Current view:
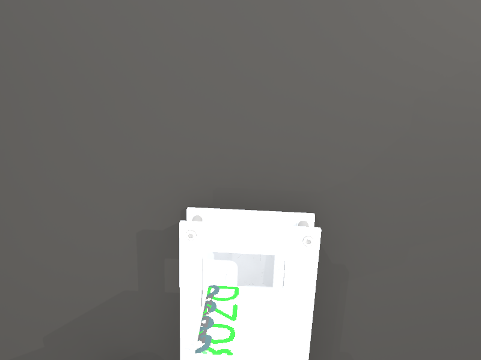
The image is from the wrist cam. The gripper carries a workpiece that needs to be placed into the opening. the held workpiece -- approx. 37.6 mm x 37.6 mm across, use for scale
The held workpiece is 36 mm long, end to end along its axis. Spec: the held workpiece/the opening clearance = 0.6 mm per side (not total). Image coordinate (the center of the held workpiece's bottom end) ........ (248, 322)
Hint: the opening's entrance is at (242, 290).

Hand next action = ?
Tilt the workpiece's back end 6° nearer to the camera, pivoting on its leading end. Move the workpiece 4 mm to the left and 4 mm nearer to the camera. Then push it straight in.

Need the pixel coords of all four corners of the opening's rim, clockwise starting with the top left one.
(202, 251), (285, 255), (280, 328), (201, 323)

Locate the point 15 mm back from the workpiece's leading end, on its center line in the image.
(247, 349)

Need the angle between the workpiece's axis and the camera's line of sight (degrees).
42°

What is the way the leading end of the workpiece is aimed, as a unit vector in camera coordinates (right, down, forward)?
[0.05, -0.36, 0.93]

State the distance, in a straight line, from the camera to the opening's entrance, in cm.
18.8 cm

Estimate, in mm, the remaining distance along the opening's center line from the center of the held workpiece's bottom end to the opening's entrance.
18 mm

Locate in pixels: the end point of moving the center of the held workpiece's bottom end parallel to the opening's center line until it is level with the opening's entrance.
(249, 299)

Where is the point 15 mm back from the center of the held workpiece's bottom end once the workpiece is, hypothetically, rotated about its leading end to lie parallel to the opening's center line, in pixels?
(247, 345)

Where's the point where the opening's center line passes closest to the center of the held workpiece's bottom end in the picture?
(240, 312)
